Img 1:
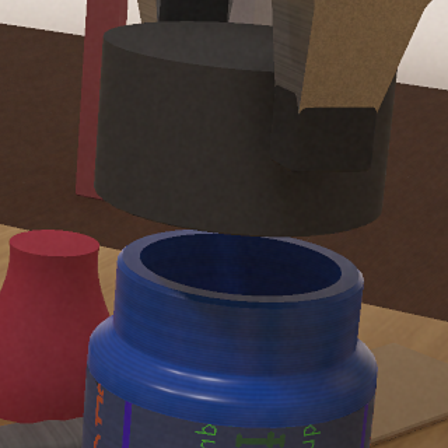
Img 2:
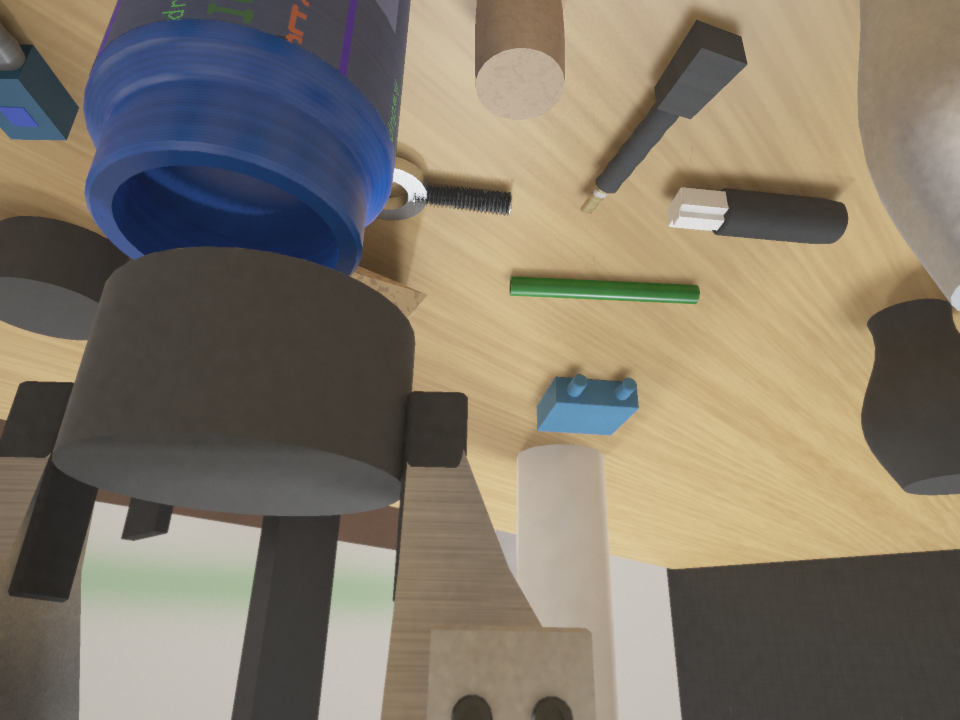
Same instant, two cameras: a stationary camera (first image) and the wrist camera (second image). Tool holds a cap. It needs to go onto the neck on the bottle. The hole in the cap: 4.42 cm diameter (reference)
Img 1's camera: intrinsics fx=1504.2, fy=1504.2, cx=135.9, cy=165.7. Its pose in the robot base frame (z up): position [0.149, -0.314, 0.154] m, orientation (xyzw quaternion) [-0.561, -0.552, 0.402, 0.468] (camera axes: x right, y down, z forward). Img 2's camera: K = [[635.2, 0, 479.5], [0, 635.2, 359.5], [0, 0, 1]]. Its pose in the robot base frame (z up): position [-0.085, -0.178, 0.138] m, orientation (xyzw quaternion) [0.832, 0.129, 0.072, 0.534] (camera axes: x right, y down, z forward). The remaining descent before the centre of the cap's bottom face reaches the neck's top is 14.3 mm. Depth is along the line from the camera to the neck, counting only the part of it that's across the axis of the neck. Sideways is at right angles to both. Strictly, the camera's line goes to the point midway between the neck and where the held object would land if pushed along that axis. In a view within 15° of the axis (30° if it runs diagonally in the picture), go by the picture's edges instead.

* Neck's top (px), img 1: (240, 262)

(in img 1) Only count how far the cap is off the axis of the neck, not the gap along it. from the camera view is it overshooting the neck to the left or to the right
to the left

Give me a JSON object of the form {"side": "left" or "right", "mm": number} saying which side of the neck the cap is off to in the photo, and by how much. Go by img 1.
{"side": "left", "mm": 1.5}
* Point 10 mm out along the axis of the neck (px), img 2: (219, 291)
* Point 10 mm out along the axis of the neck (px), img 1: (245, 207)
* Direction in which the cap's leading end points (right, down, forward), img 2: [0.02, -0.91, 0.42]
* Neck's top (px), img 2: (230, 239)

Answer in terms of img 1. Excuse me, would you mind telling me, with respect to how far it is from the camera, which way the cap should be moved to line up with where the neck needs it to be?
Farther from the camera
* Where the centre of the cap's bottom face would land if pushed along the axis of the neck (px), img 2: (281, 257)
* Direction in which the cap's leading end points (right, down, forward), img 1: [-0.07, 0.97, 0.24]
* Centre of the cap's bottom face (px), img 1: (237, 195)
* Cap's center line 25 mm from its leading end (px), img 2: (242, 480)
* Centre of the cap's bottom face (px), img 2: (268, 330)
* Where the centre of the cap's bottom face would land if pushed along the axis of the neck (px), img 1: (230, 277)
